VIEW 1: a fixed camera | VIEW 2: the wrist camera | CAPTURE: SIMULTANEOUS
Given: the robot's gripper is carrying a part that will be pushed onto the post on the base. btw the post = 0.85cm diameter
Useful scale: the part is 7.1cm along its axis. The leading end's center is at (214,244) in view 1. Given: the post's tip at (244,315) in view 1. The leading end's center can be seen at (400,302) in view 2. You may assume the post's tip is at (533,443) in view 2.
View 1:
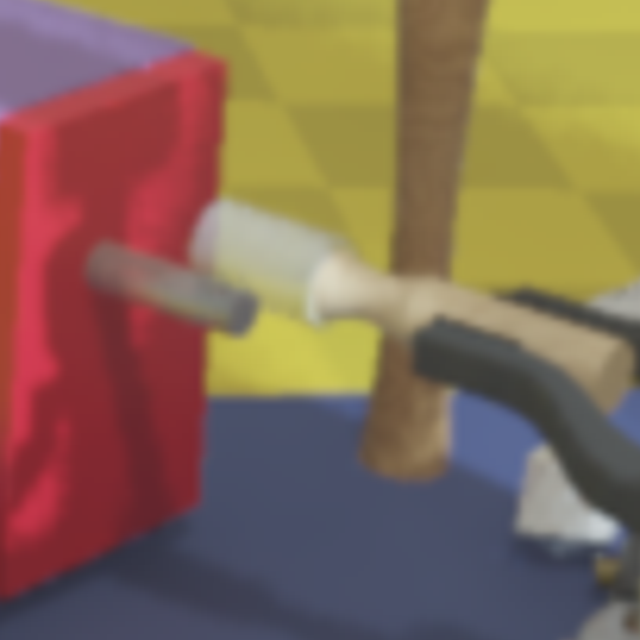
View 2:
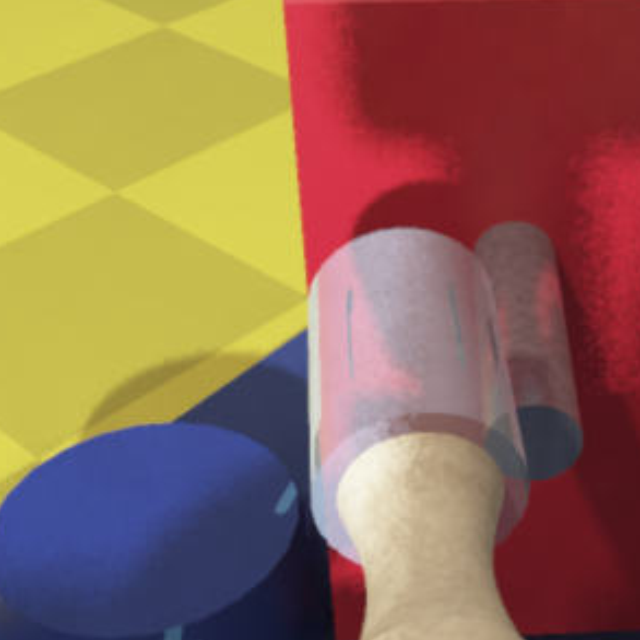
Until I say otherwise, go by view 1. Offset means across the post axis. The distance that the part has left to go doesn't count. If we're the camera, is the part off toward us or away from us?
toward us
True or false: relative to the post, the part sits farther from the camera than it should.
False
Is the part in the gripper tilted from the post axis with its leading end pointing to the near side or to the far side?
Near side
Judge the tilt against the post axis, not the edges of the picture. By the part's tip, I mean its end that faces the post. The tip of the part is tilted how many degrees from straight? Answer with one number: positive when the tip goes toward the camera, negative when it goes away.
+4°
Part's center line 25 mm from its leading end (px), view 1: (349,290)
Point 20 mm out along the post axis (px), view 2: (552,618)
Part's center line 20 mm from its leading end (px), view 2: (419,475)
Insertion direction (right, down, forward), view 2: [-0.06, -0.51, 0.86]
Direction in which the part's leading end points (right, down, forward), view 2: [-0.13, -0.53, 0.84]
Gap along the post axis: 1 mm
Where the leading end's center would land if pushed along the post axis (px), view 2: (400,297)
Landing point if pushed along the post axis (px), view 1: (210,243)
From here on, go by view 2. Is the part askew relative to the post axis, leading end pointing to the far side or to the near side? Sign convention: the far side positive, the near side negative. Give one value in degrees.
-2
